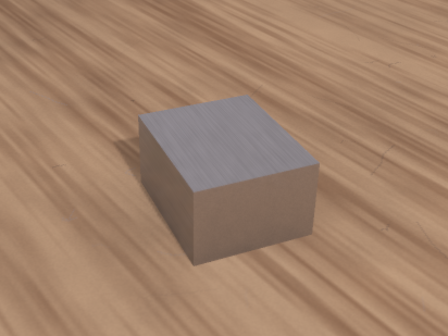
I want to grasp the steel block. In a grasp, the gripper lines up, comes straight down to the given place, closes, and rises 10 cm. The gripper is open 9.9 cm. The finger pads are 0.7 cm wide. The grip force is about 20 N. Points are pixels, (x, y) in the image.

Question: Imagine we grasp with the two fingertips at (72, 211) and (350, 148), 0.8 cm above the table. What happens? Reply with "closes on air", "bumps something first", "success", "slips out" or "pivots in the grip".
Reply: success
